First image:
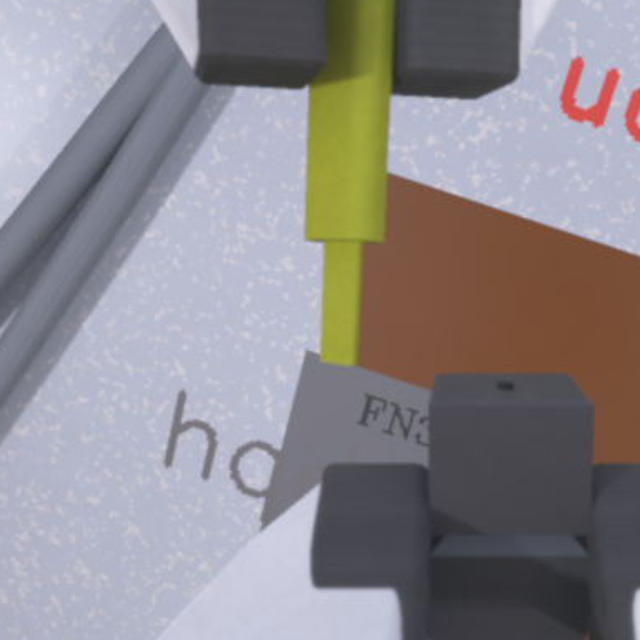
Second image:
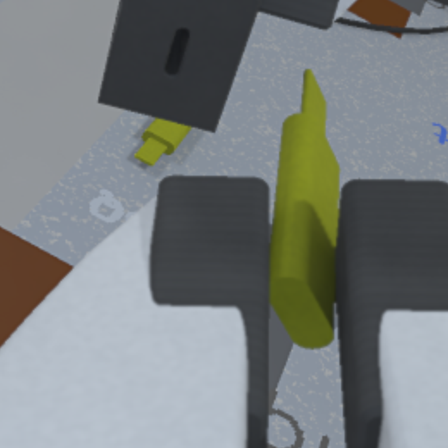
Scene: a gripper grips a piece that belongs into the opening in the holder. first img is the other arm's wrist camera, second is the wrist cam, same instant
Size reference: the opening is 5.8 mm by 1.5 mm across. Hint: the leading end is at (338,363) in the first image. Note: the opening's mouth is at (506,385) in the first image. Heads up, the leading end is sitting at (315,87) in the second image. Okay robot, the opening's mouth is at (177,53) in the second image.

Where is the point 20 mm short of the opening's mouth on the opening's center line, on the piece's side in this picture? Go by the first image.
(509,141)
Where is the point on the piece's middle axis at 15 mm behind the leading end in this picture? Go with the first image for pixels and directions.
(345,180)
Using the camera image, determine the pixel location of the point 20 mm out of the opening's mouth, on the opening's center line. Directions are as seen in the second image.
(163,171)
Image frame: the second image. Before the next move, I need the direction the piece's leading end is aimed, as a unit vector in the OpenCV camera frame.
[0.09, -0.68, 0.73]
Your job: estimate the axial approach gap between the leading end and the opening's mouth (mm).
2.1 mm
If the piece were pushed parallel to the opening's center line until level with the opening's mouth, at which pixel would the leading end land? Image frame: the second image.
(314,76)
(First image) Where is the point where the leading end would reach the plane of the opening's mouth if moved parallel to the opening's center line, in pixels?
(339,387)
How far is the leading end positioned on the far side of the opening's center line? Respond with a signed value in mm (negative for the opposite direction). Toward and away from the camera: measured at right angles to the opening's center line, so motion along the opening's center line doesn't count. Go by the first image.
-1.0
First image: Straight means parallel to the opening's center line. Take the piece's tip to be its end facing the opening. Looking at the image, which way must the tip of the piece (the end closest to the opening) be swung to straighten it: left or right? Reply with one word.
right
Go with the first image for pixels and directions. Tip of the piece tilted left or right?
Left
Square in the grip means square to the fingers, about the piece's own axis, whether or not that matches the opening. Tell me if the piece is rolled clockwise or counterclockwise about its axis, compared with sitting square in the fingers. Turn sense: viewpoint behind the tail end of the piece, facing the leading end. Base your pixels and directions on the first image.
Counterclockwise
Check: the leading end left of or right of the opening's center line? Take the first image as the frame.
Left
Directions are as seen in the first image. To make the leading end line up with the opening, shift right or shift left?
Right
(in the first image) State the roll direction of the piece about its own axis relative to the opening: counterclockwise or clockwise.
Counterclockwise
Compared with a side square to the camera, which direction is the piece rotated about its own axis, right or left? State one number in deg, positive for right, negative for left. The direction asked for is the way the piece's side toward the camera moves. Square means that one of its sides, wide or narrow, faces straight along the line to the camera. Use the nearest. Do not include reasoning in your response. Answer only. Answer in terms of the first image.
34.0
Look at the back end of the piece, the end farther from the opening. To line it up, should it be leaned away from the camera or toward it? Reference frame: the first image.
Toward it
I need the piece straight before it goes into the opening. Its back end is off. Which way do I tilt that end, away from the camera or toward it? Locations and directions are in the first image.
Toward the camera.
